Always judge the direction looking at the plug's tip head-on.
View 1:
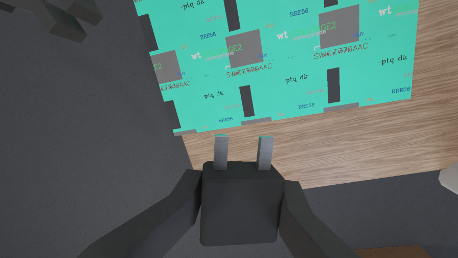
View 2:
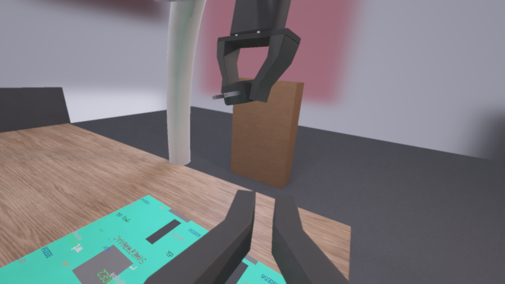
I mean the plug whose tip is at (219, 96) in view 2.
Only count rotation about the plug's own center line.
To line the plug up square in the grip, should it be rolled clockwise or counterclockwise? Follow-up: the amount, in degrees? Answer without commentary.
Clockwise, 14°
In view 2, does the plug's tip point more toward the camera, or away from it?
Toward
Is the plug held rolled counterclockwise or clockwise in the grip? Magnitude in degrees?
Counterclockwise, 14°
